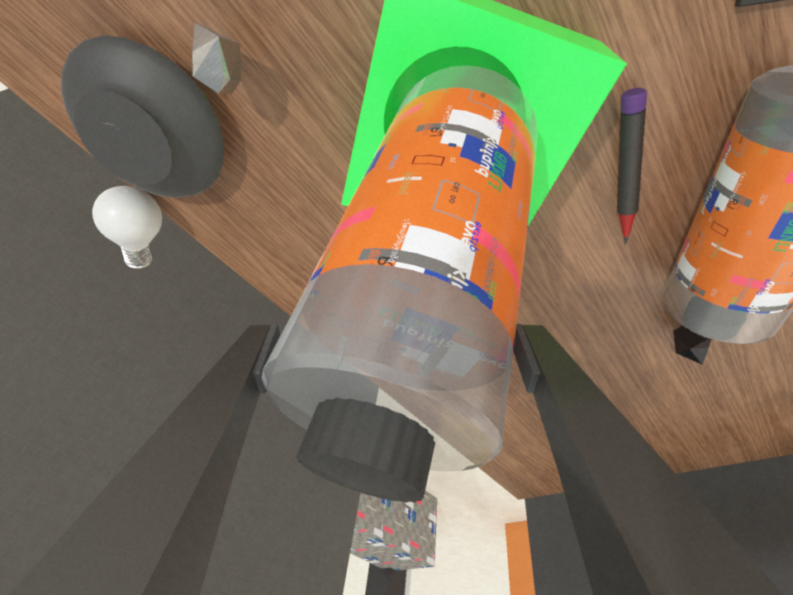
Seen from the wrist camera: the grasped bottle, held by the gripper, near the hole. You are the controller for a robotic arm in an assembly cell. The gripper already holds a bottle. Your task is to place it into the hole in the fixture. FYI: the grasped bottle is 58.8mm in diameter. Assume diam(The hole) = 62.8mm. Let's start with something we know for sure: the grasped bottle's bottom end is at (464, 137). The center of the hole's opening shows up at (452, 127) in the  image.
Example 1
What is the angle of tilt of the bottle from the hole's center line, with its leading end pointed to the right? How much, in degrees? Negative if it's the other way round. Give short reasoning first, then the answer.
Leading end at (464, 137)
50 mm back along its center line: (440, 215)
If it were straight, that would be at (465, 196)
The difference has a component of 25.3 px to the left
At about 2.97 px/mm, that's 25.3 / 2.97 = 8.5 mm
Its rear end leans asin(8.5 / 50) = 10° that way, so its leading end points to the right
=> +10
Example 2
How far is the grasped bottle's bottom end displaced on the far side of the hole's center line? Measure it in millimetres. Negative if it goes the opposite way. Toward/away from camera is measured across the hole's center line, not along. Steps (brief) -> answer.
Leading end at (464, 137), hole at (452, 127)
Gap along the axis ≈ 13.6 mm
Pushed straight in, it lands at (464, 125)
Its miss has a component of 0.6 px nearer to the camera
Scale that way ≈ 2.28 px/mm
Offset = 0.6 / 2.28 = 0.3 mm
=> -0.3
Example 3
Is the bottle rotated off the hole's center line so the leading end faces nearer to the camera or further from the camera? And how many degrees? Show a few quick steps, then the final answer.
If it were straight, the bottle would be seen about 21° from end-on
It's seen about 31° from end-on
Its rear end leans 31 - 21 = 10° further from the camera, so its leading end points nearer to the camera
=> nearer, 10°
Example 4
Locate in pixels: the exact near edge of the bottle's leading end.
(463, 69)
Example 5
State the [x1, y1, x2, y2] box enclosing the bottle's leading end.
[402, 69, 532, 191]
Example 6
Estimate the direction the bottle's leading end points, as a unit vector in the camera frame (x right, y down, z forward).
[0.26, -0.77, 0.58]
